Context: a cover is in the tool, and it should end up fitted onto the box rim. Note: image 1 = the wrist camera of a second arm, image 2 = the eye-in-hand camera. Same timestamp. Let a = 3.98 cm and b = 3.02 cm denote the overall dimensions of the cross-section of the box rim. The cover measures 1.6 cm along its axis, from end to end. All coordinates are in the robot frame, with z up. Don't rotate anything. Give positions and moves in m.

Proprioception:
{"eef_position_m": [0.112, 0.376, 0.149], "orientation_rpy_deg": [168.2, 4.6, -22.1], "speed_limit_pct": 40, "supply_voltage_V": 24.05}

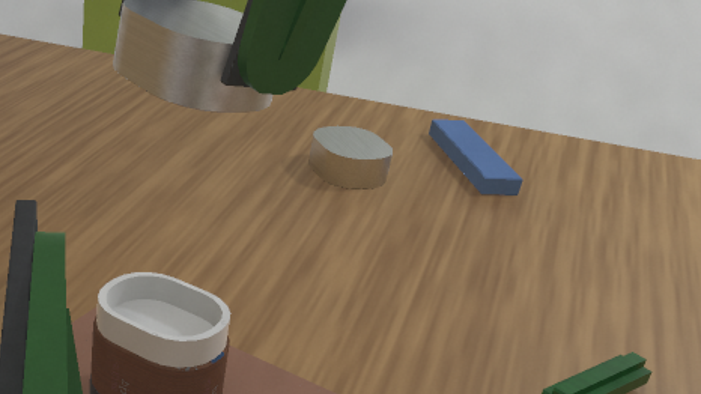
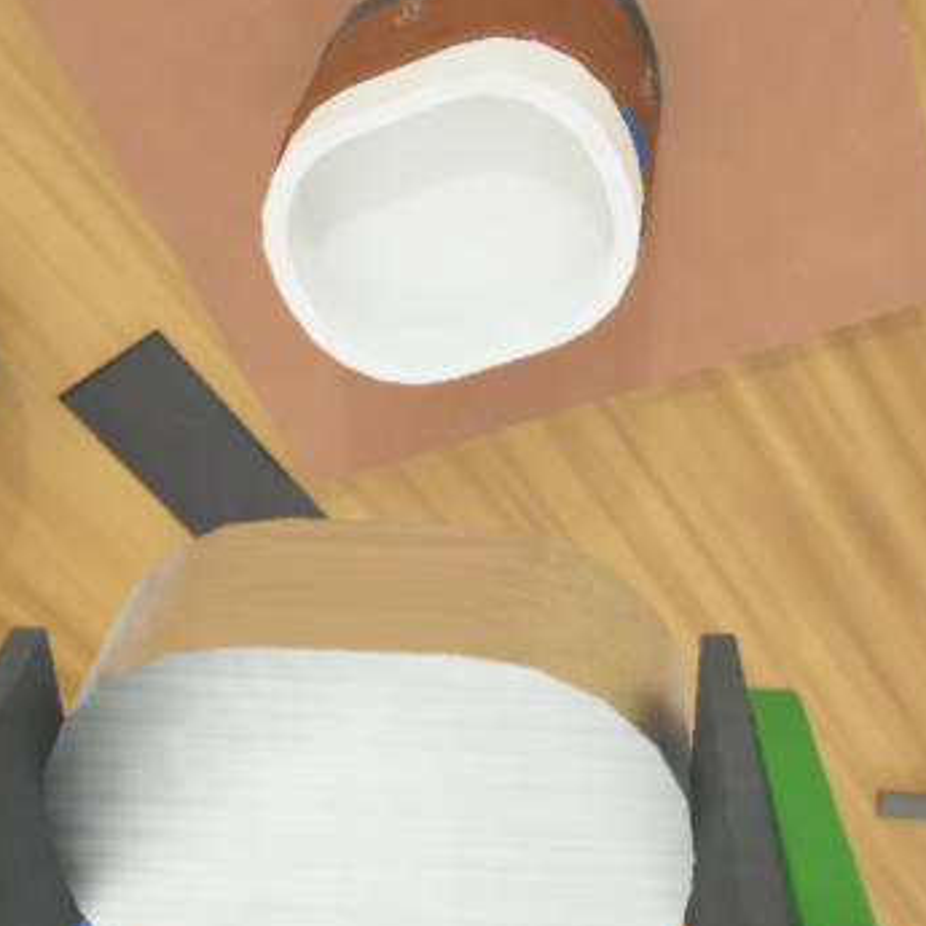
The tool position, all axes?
[0.112, 0.376, 0.149]

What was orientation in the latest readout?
[168.2, 4.6, -22.1]
